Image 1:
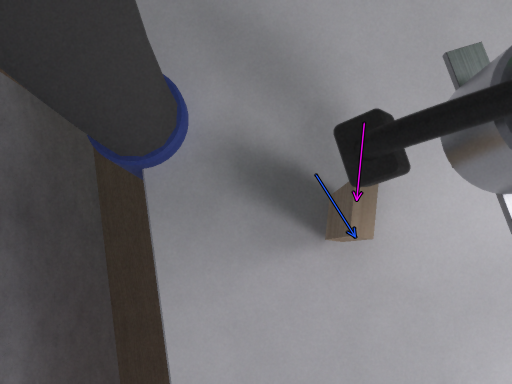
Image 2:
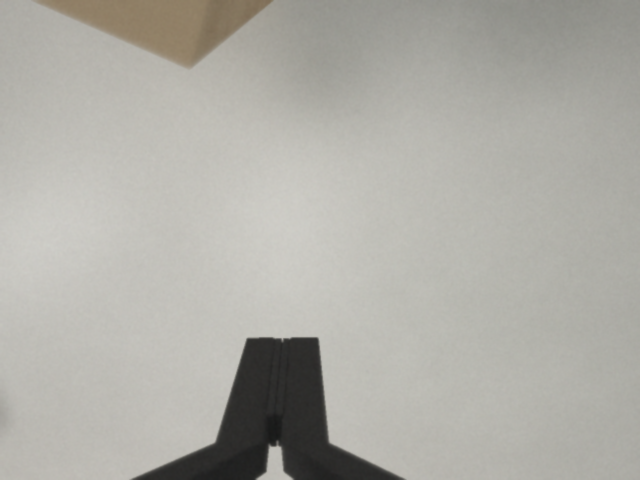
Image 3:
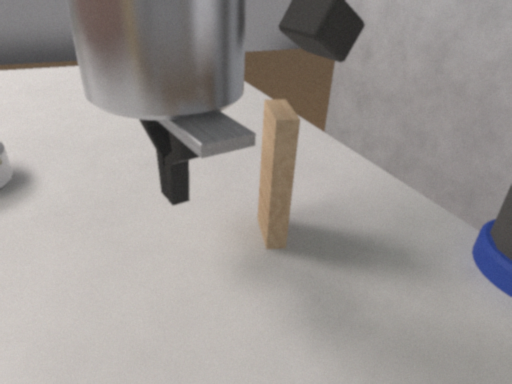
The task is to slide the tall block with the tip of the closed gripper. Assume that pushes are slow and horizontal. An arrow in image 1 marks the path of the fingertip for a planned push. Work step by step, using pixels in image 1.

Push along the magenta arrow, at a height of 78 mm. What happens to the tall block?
Center of mass: (348, 213)
Path: (364, 123) to (356, 200)
The push is 78 mm up, and the edge of the base is 20 mm past the center of mass.
Tipping takes table friction over about 0.3, and most tables have more.
Answer: It starts to tip over.
